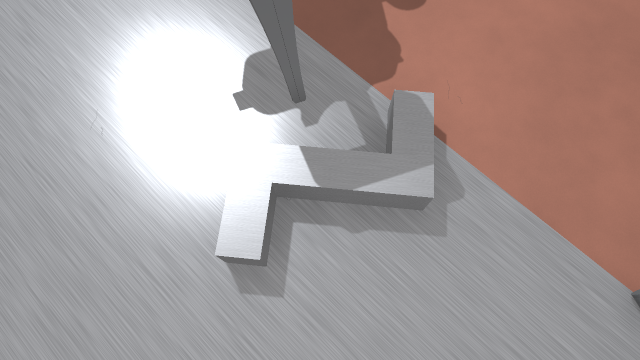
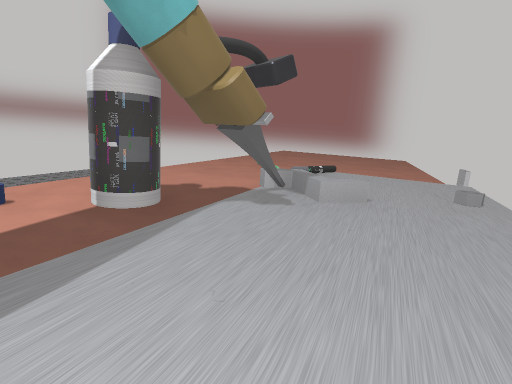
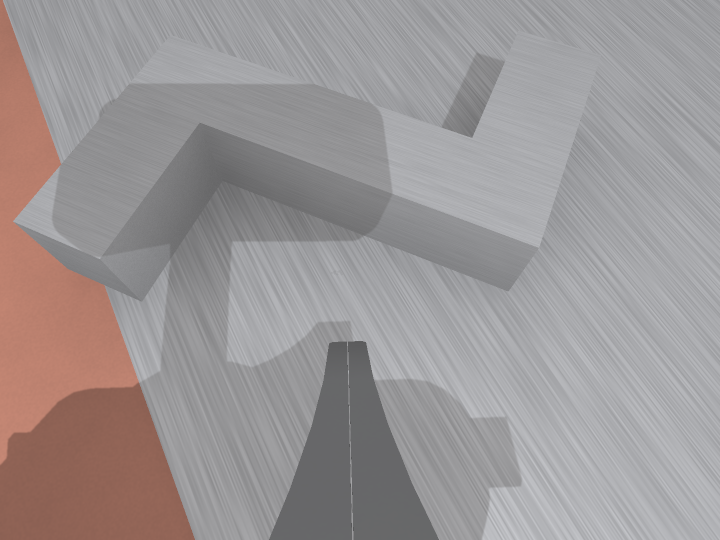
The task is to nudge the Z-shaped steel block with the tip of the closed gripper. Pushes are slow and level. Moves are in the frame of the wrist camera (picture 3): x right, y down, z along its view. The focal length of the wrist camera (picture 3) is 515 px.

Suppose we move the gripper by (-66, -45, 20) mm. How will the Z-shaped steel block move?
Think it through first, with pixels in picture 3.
The push goes from (347, 349) to (111, 174).
In picture 3, it goes mostly left.
The center of mass is at (336, 161).
The push's line passes below the center of mass.
Pushing left, below the center of mass, turns it clockwise.
Answer: It slides, and turns clockwise by about 15° (seen from above).
